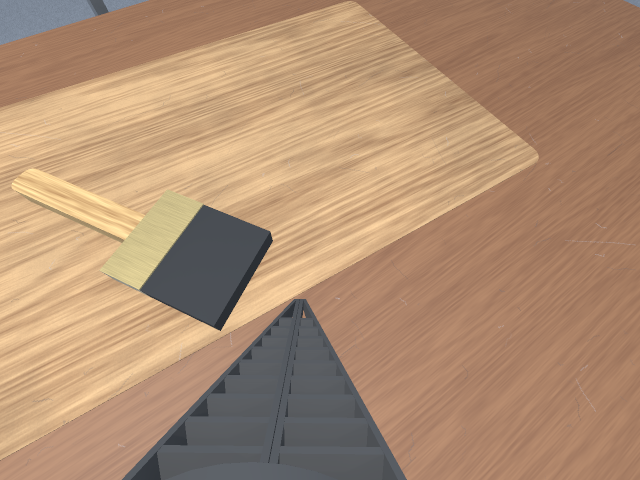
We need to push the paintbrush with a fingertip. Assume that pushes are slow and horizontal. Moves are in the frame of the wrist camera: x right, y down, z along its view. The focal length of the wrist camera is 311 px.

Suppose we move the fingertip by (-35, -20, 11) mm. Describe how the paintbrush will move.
It slides along with almost no turn.
